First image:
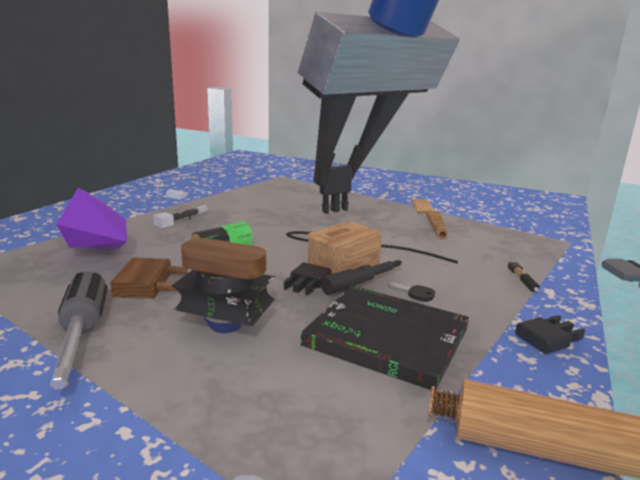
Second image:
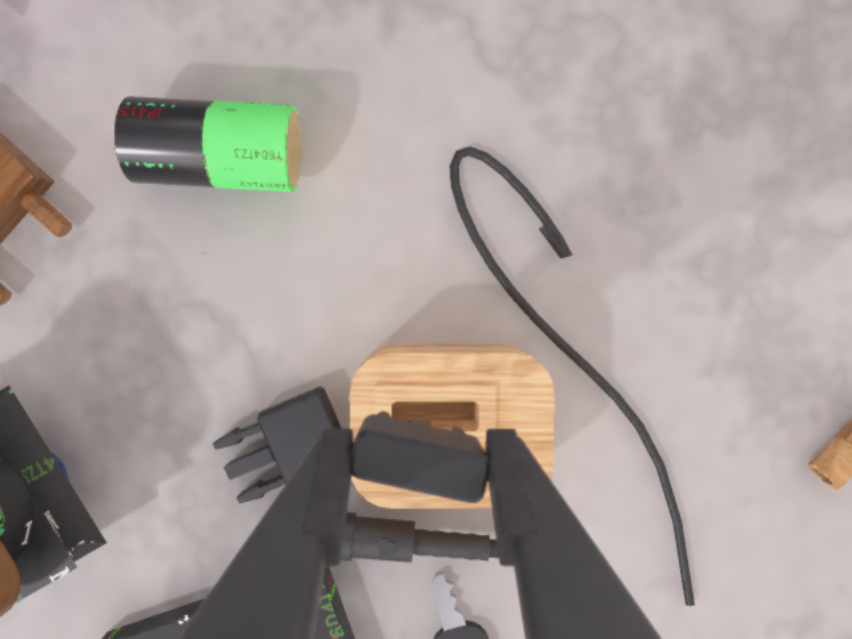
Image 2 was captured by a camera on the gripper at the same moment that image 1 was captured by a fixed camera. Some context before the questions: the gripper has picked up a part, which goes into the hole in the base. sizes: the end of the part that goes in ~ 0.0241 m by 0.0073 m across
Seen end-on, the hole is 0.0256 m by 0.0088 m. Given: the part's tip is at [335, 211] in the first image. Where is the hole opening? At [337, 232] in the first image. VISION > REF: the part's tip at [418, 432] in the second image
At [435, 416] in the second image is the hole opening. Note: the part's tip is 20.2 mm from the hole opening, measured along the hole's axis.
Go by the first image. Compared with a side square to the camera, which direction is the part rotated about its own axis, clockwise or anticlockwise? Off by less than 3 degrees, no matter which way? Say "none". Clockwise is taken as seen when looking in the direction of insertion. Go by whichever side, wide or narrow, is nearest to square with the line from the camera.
anticlockwise
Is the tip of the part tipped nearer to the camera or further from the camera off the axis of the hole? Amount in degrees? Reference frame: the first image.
nearer, 2 degrees
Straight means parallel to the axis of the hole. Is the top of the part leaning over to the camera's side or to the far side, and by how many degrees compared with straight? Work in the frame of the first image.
To the far side, 2 degrees.
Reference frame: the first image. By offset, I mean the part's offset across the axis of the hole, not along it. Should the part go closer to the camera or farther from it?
Farther
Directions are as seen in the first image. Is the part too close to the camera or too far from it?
Too close
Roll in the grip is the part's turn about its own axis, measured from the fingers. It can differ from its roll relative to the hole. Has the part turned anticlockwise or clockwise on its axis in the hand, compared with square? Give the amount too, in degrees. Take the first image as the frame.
clockwise, 12 degrees
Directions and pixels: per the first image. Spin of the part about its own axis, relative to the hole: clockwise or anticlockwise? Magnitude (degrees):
clockwise, 12 degrees
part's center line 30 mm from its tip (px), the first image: [335, 177]
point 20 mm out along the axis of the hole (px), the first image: [338, 210]
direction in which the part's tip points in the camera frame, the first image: [-0.01, 0.95, 0.31]
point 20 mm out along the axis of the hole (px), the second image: [436, 432]
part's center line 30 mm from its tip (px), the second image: [419, 457]
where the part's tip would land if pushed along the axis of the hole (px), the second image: [418, 417]
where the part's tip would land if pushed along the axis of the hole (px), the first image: [334, 233]
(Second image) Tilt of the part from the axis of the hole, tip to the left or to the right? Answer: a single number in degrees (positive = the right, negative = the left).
-1
